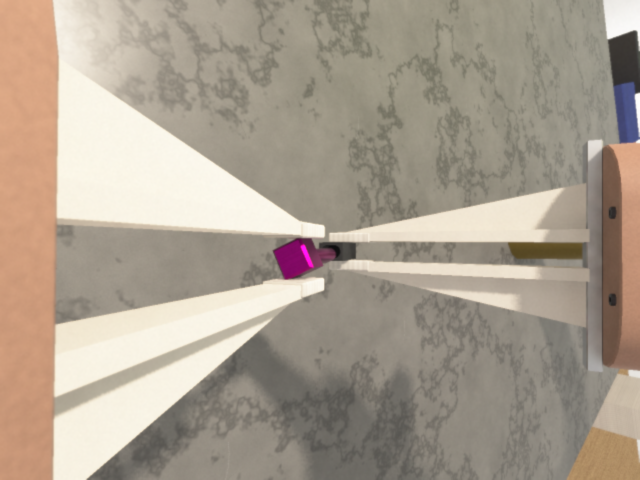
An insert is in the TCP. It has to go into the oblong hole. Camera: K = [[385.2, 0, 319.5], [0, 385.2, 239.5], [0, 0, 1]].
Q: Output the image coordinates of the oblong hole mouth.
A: [330, 251]

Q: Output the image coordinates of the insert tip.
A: [326, 255]

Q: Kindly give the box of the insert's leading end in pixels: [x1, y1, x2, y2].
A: [318, 248, 335, 263]

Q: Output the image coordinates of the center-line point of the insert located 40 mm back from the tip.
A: [294, 258]

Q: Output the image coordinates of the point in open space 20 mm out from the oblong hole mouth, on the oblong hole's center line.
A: [320, 252]

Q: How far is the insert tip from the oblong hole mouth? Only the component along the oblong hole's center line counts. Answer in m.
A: Hard to tell when looking along the axis: roughly 0.0030 to 0.0230 m. A side view would settle it.

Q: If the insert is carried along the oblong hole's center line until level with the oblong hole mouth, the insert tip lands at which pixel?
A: [329, 255]

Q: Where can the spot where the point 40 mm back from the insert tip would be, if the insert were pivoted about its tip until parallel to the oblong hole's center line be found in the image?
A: [302, 258]

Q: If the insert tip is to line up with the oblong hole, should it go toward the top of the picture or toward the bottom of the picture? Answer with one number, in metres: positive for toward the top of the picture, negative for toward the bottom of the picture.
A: 0.0020

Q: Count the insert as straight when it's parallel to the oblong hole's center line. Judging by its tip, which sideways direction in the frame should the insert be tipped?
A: Left

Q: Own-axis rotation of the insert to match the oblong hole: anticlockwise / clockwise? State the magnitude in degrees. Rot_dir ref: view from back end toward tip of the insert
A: clockwise, 24 degrees

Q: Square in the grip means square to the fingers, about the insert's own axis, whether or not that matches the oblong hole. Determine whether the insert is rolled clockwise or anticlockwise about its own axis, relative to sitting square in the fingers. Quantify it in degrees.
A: anticlockwise, 25 degrees
